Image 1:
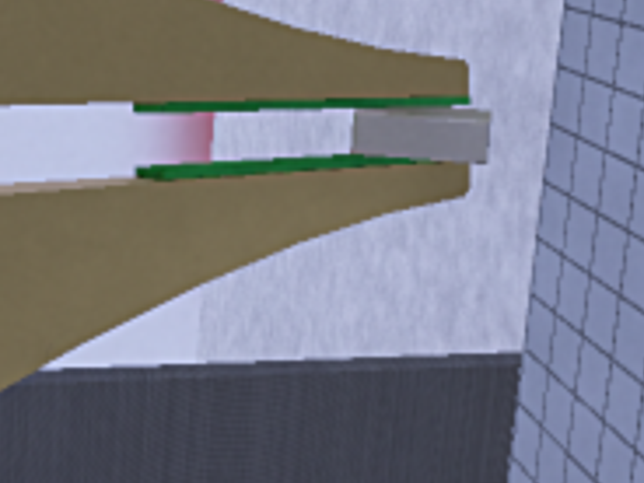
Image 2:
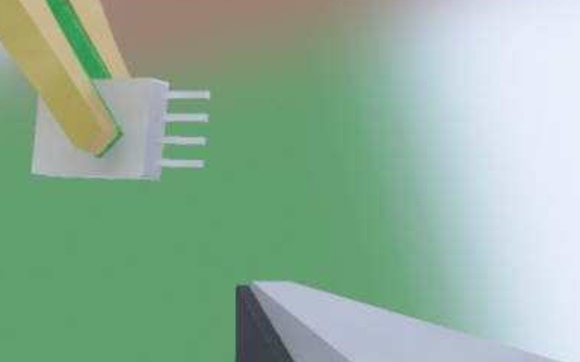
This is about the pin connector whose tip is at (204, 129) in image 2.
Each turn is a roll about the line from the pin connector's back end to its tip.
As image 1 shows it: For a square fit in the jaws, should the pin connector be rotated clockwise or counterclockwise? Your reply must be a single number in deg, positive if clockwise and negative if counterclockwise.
-5
